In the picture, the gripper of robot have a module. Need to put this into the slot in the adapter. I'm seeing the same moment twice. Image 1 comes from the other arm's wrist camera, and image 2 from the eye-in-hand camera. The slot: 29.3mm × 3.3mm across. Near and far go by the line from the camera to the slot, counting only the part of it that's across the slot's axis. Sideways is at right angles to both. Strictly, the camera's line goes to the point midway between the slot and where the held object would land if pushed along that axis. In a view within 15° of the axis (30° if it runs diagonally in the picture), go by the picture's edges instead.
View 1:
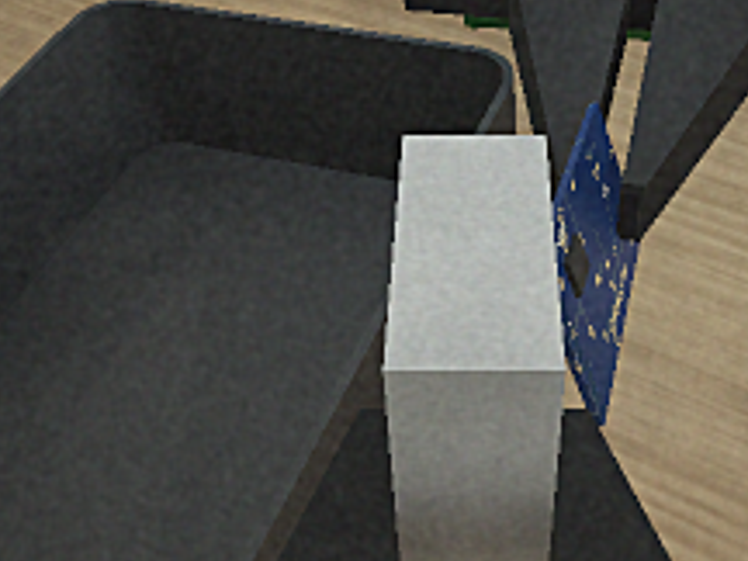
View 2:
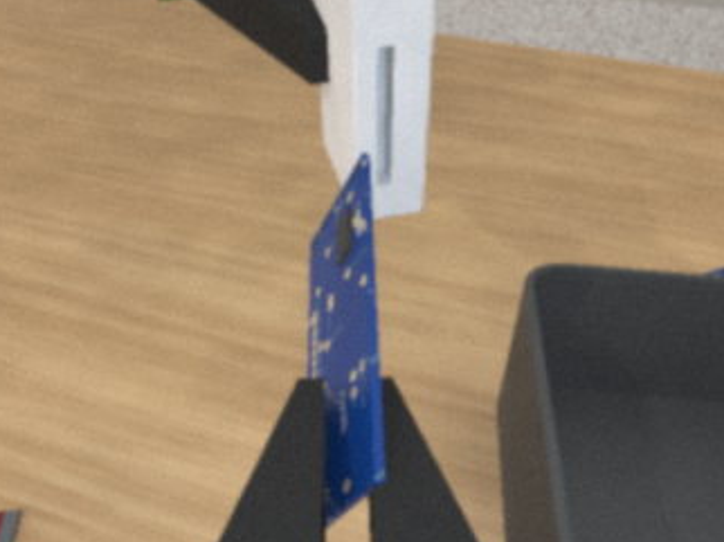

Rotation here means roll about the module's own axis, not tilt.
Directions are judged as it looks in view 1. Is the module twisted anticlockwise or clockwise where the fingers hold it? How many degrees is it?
Anticlockwise, 24°
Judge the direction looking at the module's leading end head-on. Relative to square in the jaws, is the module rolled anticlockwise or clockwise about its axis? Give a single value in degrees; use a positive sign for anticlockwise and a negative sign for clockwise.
24
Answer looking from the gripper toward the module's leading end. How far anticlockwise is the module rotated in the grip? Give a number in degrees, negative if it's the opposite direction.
-24
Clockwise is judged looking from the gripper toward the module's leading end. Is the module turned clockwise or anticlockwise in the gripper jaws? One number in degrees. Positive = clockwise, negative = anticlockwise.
24
